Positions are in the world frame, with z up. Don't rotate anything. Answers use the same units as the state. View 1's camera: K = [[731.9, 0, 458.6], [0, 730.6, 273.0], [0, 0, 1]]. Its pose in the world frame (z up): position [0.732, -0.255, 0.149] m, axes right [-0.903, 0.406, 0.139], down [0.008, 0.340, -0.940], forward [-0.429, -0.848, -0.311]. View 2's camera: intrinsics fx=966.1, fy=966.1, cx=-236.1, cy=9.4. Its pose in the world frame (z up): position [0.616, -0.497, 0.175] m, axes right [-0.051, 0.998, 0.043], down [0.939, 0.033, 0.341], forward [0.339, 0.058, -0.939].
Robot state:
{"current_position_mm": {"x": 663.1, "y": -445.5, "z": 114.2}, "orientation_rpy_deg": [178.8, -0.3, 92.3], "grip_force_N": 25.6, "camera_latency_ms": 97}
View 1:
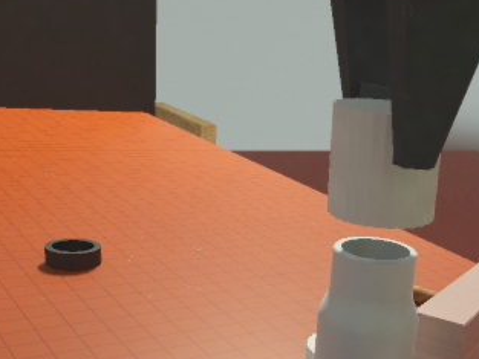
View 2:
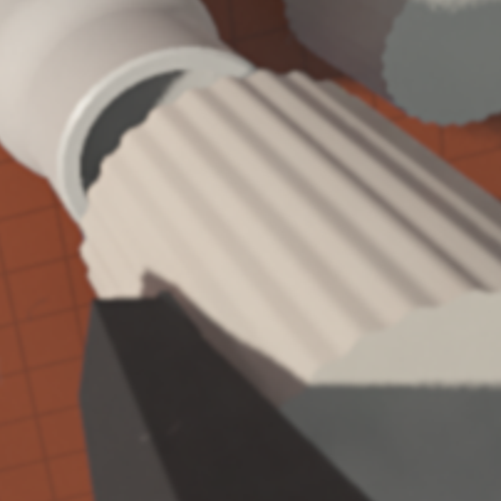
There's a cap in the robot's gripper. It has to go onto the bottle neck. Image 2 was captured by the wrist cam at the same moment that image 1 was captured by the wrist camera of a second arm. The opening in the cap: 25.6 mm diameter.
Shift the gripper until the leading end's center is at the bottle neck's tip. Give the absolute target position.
{"x": 663.0, "y": -446.8, "z": 103.2}
